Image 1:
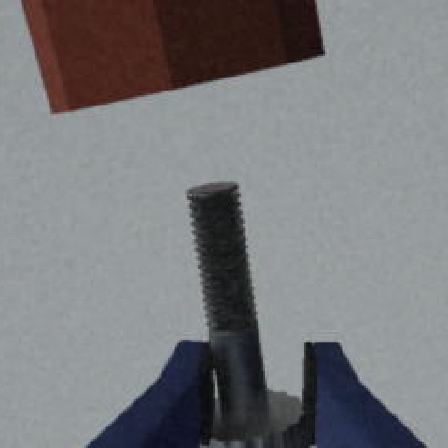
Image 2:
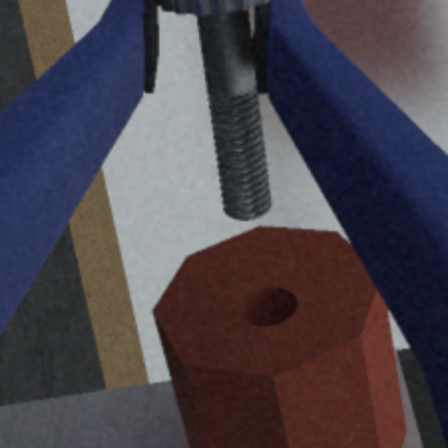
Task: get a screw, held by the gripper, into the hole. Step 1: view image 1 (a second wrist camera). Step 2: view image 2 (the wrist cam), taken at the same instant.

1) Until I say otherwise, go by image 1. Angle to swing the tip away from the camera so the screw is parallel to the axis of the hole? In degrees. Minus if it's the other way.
2.3
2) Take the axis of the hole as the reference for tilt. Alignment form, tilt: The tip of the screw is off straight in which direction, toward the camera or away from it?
The tip is off straight by 2.3° toward the camera.
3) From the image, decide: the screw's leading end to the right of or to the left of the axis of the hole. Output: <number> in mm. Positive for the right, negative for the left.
1.3
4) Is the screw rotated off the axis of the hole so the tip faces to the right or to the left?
right
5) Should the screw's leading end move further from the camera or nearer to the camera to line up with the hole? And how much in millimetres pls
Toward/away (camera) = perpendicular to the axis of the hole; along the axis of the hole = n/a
nearer, 8.1 mm
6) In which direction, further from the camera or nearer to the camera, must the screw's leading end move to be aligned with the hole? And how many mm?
nearer, 8.1 mm
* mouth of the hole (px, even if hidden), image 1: [182, 86]
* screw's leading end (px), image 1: [212, 187]
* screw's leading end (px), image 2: [248, 208]
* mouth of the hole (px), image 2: [268, 306]
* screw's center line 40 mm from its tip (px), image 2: [223, 19]
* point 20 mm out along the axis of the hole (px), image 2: [250, 221]
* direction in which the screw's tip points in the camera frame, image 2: [0.13, 0.93, 0.34]
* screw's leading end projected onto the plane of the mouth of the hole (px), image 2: [263, 280]
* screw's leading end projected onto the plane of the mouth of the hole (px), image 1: [189, 84]
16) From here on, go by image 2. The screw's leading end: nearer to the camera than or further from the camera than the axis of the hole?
further
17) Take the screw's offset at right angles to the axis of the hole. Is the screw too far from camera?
Yes
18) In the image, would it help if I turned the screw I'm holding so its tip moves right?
Yes
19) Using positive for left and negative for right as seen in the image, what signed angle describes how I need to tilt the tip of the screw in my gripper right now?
-4.1°
